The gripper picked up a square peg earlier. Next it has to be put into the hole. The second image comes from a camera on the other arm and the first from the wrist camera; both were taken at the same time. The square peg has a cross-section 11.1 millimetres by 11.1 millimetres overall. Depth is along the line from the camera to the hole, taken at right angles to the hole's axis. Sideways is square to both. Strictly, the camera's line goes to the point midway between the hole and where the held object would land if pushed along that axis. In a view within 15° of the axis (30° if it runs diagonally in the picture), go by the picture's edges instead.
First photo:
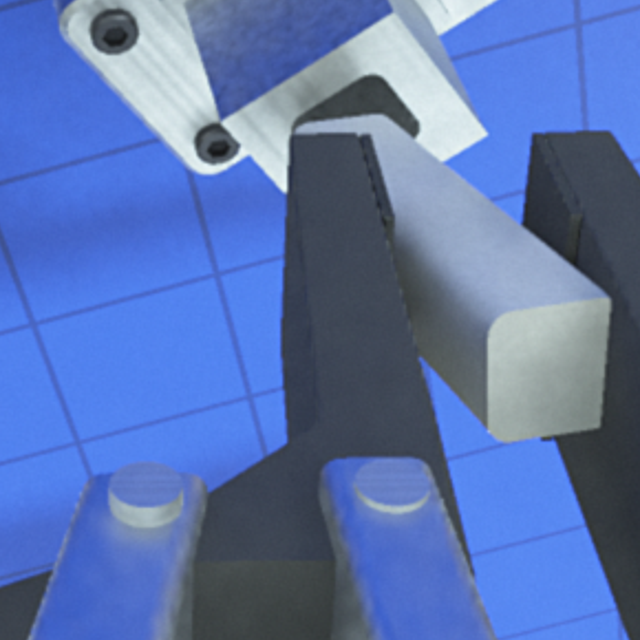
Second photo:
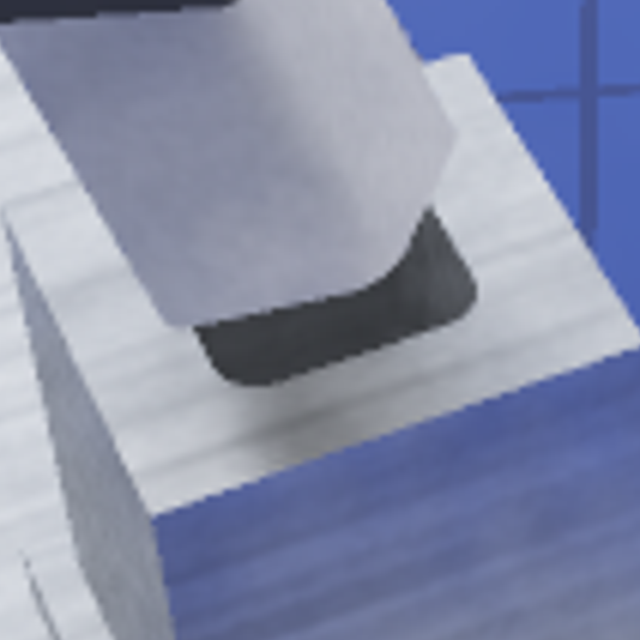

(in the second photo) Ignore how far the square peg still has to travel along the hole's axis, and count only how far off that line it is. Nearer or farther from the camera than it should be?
nearer
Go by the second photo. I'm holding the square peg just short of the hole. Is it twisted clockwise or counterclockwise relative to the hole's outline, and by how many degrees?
Clockwise, 36 degrees.
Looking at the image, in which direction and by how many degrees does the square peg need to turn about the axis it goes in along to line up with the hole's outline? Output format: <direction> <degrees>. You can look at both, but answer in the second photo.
counterclockwise 36
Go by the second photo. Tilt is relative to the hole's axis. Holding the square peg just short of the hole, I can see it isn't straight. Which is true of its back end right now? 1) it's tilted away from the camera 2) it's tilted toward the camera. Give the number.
1
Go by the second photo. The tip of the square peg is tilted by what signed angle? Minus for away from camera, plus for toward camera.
+12°
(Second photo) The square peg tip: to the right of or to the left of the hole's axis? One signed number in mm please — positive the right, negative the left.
0.1
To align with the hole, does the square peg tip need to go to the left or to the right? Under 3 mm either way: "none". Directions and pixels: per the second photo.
none
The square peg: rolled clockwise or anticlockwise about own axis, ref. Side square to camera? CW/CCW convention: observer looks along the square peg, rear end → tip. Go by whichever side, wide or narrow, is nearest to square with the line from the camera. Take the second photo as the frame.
Clockwise
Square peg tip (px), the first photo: (343, 170)
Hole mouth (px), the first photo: (356, 128)
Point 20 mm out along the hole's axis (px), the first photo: (409, 257)
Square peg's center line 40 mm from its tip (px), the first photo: (505, 323)
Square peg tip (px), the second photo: (310, 225)
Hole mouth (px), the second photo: (316, 271)
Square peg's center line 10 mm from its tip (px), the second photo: (199, 29)
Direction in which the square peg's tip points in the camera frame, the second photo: [0.36, 0.81, 0.47]
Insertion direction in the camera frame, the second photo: [0.02, 0.79, 0.61]
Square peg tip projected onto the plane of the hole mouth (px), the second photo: (326, 316)
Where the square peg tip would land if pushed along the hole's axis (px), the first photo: (331, 139)
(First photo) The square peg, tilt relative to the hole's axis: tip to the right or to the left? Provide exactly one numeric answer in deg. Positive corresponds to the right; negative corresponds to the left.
-11
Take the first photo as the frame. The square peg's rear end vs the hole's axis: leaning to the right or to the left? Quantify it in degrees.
Right, 11°
